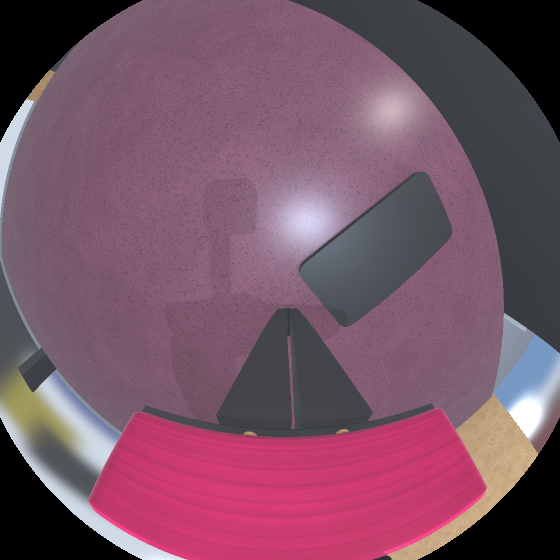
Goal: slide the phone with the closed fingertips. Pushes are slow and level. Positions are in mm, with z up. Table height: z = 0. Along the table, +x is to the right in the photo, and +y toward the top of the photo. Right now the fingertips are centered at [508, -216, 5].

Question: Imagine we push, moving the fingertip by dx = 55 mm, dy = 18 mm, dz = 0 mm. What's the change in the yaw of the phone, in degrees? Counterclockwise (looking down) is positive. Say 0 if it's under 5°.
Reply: 9
